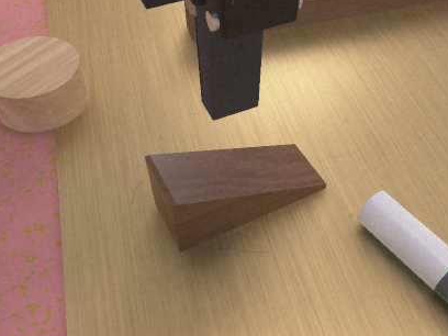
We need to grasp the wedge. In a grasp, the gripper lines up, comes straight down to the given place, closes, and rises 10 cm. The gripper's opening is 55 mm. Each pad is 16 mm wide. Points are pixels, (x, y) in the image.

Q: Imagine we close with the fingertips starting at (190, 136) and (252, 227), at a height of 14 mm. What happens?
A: It's held firmly, and lifts cleanly.
